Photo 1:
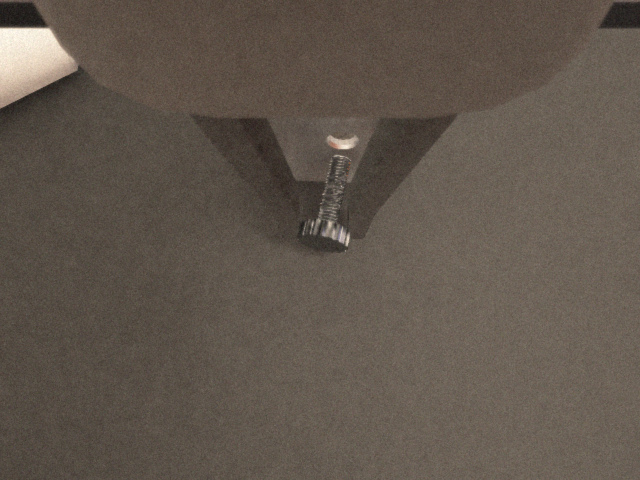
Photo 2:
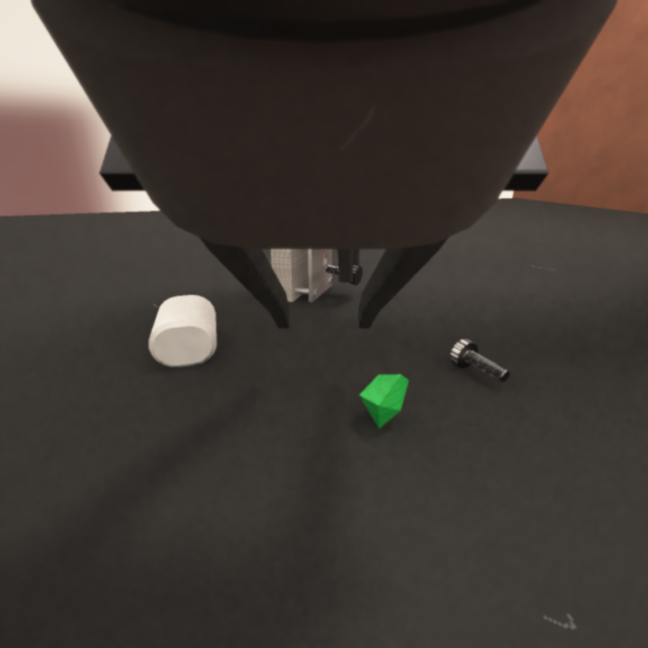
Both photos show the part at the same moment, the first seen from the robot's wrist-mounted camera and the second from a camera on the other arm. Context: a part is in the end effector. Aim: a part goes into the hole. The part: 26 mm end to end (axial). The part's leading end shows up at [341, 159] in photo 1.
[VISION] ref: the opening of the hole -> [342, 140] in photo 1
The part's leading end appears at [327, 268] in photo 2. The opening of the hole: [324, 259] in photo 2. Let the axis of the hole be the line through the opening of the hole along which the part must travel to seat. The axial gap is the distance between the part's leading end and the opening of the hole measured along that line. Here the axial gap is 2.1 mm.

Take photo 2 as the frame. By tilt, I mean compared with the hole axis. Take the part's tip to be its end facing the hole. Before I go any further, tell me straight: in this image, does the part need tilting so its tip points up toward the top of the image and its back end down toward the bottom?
No
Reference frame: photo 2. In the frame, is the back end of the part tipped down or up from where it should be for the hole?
down
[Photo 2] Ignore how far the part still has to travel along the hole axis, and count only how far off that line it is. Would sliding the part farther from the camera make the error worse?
Yes
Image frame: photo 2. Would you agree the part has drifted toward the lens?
No
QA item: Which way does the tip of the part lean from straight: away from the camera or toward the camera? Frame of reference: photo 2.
The tip leans 8° away from the camera.
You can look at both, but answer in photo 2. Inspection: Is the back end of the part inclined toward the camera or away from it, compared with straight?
The back end is inclined 8° toward the camera.
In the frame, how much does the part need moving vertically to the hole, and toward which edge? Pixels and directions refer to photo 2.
6.6 mm, toward the top edge
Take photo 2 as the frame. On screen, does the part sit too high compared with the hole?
No
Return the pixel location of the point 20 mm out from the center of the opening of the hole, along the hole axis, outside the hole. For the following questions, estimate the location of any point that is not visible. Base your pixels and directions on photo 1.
[340, 205]
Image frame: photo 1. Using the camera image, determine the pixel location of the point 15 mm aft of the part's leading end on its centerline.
[330, 207]
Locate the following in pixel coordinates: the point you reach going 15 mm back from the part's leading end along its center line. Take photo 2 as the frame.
[344, 272]
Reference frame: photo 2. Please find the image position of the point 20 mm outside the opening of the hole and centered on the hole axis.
[350, 262]
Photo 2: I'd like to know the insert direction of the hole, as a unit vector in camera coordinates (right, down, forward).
[-0.93, -0.14, 0.33]
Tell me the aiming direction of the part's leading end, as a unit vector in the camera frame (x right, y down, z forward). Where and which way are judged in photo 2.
[-0.86, -0.26, 0.44]
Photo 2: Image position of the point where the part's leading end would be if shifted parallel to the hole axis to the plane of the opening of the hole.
[324, 268]
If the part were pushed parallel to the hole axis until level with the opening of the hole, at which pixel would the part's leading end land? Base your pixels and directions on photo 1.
[341, 153]
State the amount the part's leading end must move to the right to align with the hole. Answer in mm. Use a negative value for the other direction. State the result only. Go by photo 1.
0.2
